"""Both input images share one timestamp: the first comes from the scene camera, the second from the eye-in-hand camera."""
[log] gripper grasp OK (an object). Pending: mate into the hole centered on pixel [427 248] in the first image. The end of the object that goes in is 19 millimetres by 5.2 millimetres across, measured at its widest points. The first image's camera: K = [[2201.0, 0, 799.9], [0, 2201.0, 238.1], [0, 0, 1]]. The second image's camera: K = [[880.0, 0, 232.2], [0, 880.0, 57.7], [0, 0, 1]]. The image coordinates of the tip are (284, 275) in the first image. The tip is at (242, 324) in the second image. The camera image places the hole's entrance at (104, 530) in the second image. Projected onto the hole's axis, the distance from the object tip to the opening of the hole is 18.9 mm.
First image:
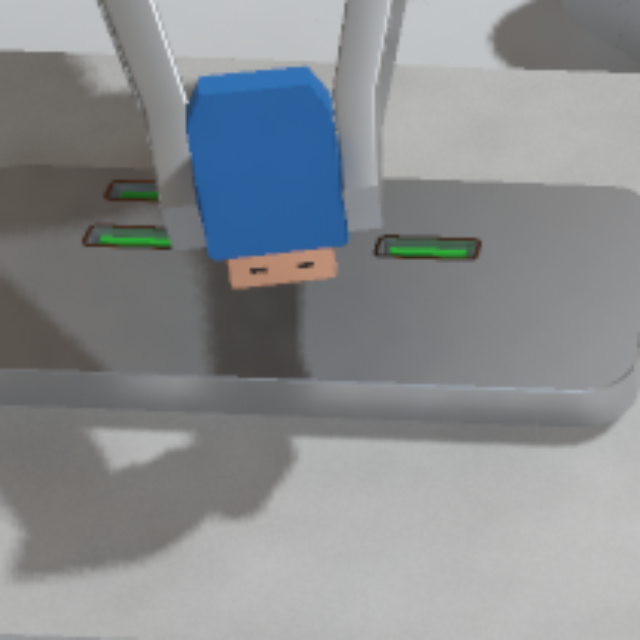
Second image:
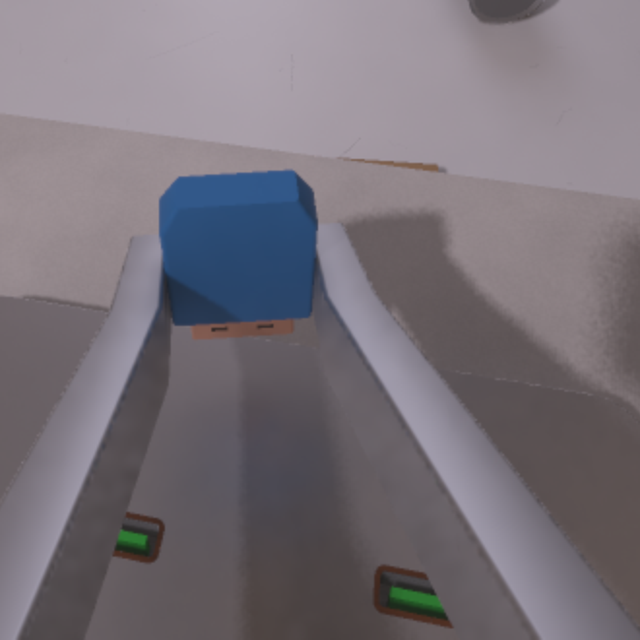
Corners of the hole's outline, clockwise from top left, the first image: (382, 237), (477, 241), (473, 258), (377, 254)
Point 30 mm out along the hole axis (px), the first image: (415, 124)
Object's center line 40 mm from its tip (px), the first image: (256, 93)
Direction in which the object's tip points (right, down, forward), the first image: [-0.02, 0.79, 0.61]
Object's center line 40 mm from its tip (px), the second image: (236, 199)
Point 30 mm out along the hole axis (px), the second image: (79, 468)
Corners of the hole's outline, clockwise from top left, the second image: (58, 503), (160, 524), (152, 558), (48, 536)
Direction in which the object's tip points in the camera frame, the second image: [0.03, 0.70, 0.71]
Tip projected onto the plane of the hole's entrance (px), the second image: (244, 370)
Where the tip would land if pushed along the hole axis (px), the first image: (296, 353)
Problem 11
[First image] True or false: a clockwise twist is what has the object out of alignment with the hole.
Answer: False
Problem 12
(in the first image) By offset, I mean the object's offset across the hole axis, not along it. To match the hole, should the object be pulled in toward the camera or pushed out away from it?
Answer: Pushed out
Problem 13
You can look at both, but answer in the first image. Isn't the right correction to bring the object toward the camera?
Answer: No
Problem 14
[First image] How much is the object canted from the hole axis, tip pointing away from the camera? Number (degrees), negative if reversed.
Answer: 0
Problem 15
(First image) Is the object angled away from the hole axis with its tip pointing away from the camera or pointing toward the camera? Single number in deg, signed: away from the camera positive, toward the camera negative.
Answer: 0
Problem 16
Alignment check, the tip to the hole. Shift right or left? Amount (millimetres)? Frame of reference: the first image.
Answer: Right, 27.5 mm
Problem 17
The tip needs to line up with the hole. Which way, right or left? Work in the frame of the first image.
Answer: Right
